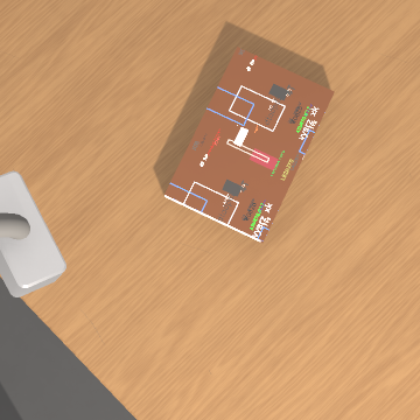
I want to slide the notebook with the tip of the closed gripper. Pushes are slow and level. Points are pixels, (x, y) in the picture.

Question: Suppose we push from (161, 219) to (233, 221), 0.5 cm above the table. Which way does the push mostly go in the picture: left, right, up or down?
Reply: right

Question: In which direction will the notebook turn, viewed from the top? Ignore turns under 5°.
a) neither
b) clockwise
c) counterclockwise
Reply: c
